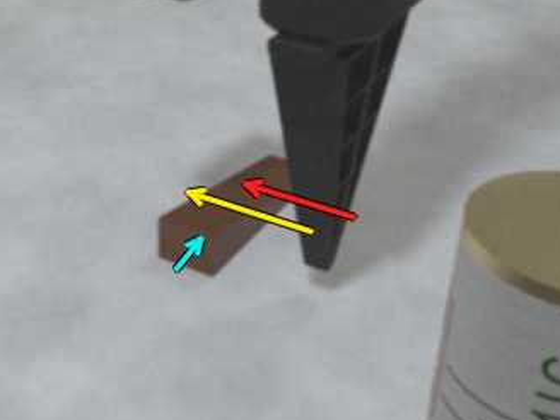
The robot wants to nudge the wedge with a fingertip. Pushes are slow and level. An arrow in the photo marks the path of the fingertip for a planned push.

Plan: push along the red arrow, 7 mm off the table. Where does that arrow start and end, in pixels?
From [353, 217] to [246, 184]

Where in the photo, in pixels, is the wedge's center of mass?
[230, 212]

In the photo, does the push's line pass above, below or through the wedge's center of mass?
Above it

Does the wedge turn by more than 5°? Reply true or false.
true
